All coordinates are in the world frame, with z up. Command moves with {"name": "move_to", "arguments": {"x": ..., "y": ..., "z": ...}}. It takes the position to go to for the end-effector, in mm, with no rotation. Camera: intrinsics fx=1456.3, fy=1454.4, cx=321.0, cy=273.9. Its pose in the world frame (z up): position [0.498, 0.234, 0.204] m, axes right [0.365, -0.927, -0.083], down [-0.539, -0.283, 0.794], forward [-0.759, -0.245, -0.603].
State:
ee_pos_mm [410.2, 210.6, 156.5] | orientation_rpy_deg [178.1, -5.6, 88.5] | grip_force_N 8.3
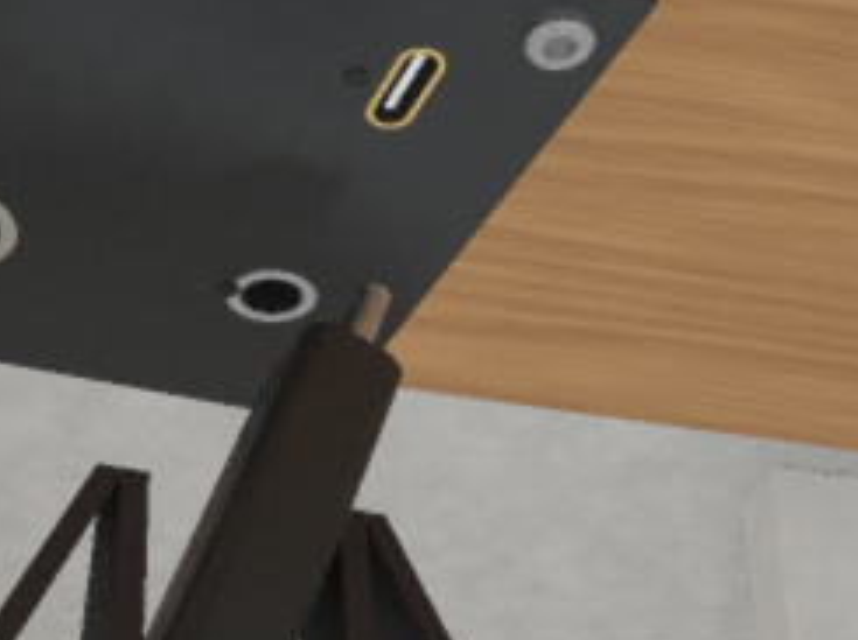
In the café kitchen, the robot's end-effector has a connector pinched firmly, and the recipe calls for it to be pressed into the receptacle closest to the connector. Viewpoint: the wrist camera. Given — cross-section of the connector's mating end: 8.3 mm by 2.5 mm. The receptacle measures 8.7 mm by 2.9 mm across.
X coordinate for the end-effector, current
410.2 mm
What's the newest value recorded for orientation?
[178.1, -5.6, 88.5]
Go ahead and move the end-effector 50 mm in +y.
{"name": "move_to", "arguments": {"x": 410.2, "y": 260.6, "z": 156.5}}
